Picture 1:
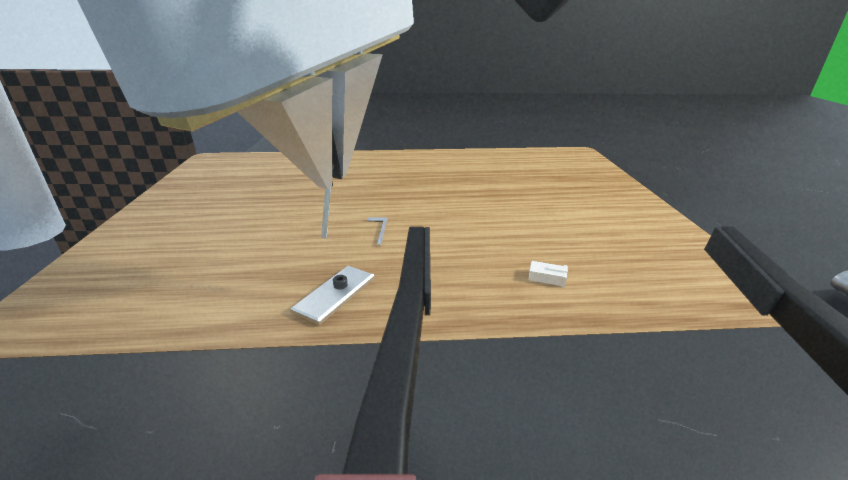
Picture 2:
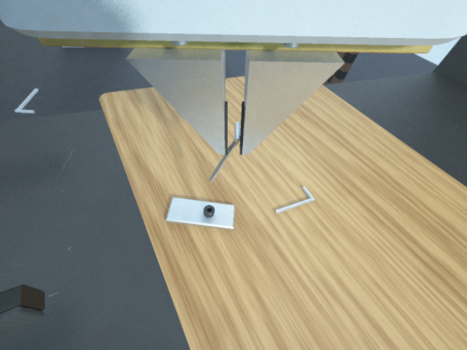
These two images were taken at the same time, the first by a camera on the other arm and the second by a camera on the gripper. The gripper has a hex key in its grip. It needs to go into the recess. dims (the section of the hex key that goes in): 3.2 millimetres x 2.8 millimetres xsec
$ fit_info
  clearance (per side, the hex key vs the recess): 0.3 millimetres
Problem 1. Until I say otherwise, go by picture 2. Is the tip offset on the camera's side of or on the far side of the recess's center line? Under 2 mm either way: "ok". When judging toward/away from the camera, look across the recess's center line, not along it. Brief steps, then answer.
Picture 2: tip at [210, 180], recess at [209, 209]
Picture 1: tip at [323, 237], recess at [339, 278]
Let g be the gap along the axis, d the offset away from picture 2's camera, and s the offset to the right in picture 2
s ≈ -1.8 mm
In picture 2 it looks 18.7 mm out along the axis: 0.53 g + 0.85 d + 0.01 s = 18.7
In picture 1 it looks 22.5 mm out along the axis: 0.83 g + 0.38 d + 0.41 s = 22.5
Solving: g = 25.1 mm, d = 6.4 mm
Final answer: Far side
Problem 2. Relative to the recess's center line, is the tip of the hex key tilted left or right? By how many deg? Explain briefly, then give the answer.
Tip at [210, 180]
30 mm back along its center line: [230, 149]
If it were straight, that would be at [215, 145]
The difference has a component of 16.1 px right
At about 1.82 px/mm, that's 16.1 / 1.82 = 8.8 mm
Its rear end leans asin(8.8 / 30) = 17° that way, so its tip points left
Final answer: Left, 17 degrees
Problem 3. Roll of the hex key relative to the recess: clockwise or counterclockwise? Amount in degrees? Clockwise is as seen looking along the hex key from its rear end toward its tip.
Hard to tell from this view: probably between 16 degrees clockwise and 35 degrees counterclockwise. I'd look again from closer, or from another side.
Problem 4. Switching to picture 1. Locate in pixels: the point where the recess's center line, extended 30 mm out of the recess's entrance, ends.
[334, 231]
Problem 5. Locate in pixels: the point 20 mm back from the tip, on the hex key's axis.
[327, 201]
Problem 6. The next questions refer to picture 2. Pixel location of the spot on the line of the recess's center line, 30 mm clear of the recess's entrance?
[213, 183]
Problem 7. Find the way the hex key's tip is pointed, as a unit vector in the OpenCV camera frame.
[-0.44, 0.59, 0.68]
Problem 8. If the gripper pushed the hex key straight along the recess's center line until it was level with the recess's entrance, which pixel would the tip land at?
[207, 201]
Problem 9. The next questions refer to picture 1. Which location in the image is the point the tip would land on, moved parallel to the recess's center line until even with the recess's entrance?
[329, 276]
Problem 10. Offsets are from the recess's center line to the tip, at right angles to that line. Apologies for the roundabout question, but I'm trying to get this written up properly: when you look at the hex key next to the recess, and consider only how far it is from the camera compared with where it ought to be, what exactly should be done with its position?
Move it closer to the camera
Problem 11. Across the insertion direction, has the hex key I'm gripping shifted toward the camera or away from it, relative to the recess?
It has shifted away from the camera.
